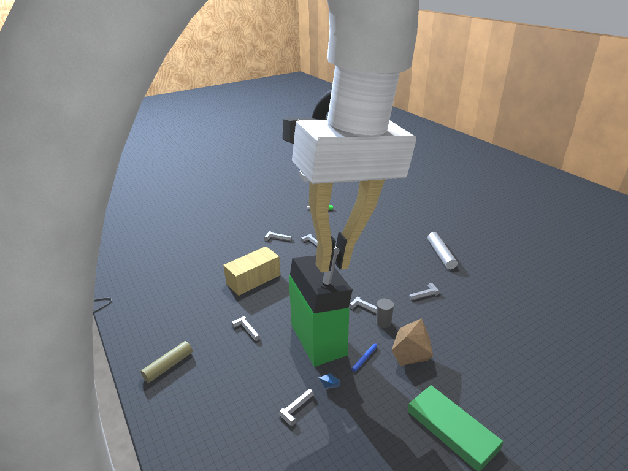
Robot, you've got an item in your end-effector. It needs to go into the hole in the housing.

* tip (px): (326, 283)
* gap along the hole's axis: 0.8 mm
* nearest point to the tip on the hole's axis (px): (326, 283)
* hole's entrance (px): (326, 283)

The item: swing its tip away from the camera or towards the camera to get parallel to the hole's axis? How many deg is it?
Unclear from this view: probably between 6 deg towards and 28 deg away. A closer look or another angle would help.
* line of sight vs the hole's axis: 56 deg
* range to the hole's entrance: 50.9 cm
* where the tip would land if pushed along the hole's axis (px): (326, 283)
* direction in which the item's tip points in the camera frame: [-0.20, 0.92, 0.33]

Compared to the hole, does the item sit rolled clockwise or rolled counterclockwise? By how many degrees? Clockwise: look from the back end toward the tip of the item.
Hard to tell from this view: somewhere between 26 deg clockwise and 24 deg counterclockwise. A closer look or another angle would help.
